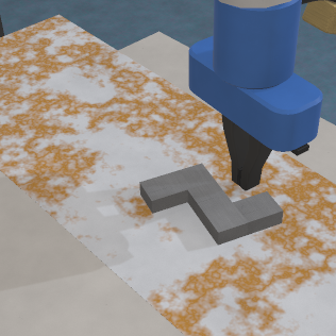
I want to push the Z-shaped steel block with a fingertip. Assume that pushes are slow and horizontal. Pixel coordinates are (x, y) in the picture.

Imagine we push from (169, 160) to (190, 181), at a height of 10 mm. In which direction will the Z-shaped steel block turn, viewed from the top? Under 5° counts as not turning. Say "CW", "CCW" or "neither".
neither
